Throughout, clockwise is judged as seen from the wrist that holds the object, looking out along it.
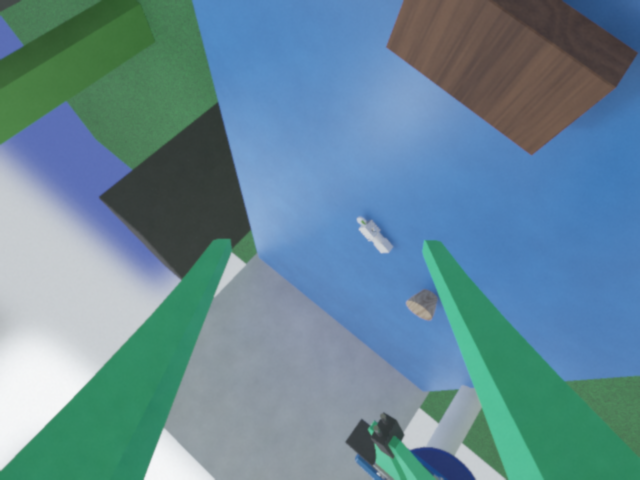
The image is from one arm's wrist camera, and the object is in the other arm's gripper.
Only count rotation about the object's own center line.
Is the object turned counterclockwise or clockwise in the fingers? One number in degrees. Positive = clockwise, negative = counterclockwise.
7
